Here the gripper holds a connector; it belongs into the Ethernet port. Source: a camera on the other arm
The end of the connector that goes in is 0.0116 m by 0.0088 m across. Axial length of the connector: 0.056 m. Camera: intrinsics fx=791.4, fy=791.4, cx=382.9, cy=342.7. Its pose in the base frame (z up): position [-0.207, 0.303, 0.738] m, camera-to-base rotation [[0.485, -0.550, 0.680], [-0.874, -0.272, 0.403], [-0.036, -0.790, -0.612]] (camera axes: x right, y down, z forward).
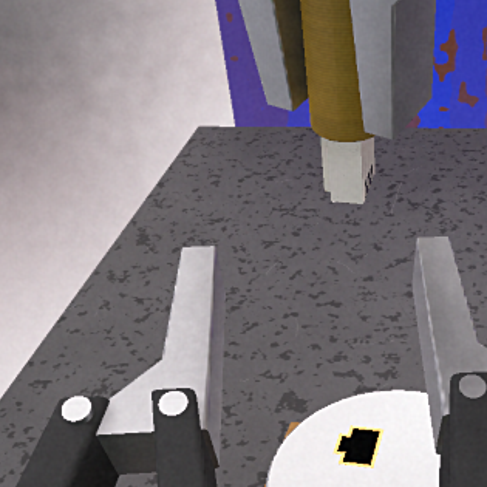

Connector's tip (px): [353, 188]
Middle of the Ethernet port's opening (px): [361, 446]
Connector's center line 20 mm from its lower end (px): [349, 96]
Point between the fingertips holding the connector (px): [348, 100]
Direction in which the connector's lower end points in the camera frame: [0.01, 0.73, 0.69]
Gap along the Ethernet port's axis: 70.4 mm
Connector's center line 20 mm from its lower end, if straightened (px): [347, 92]
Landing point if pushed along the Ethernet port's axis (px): [369, 433]
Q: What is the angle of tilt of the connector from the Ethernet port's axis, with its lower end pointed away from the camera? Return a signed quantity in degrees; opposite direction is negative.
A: +5.8
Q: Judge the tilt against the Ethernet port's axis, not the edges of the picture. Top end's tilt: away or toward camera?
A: toward
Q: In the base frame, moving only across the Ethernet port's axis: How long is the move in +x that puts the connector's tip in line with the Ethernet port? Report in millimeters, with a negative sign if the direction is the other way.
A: -4.8
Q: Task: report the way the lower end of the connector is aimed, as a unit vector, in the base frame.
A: [0.08, 0.07, -0.99]
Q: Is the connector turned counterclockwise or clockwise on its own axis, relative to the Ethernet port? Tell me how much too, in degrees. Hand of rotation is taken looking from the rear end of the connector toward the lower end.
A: 0.3° clockwise
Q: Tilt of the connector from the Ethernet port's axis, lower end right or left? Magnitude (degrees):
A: 1.0° left
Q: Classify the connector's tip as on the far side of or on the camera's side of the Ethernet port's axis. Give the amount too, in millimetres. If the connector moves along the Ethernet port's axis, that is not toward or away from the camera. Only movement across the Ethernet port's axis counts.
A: 4.3 mm to the far side
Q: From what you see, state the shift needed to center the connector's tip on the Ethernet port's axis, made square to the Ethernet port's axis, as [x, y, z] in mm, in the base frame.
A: [-4.8, -0.4, 0.0]
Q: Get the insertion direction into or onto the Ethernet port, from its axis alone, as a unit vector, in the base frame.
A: [0.00, 0.00, -1.00]
